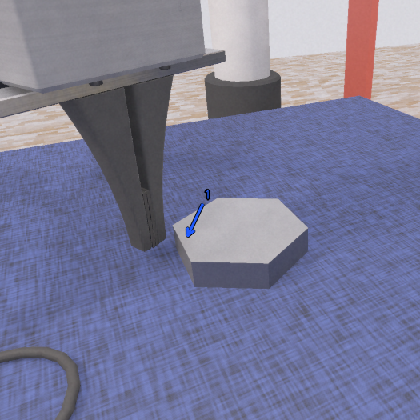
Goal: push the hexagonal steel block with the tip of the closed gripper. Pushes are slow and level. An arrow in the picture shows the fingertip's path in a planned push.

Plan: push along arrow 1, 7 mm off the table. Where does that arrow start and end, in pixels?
From (202, 204) to (187, 235)

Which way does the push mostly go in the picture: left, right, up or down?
down

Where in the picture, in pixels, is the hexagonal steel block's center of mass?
(240, 238)

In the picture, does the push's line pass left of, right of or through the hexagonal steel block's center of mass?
Left of it

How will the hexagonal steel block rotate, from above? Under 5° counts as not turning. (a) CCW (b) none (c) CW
a
